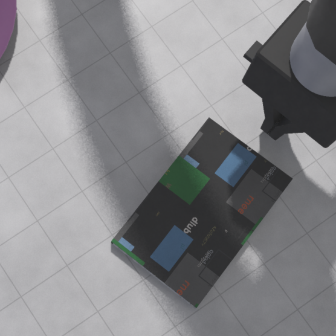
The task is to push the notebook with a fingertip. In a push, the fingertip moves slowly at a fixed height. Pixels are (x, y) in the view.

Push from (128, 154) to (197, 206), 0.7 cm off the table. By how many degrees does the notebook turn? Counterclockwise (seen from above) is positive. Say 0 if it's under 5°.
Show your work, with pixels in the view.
In the view, it goes mostly right.
The center of mass is at (202, 210).
The push's line passes through the center of mass.
Pushing right, through the center of mass, slides it with almost no turn.
Answer: 0
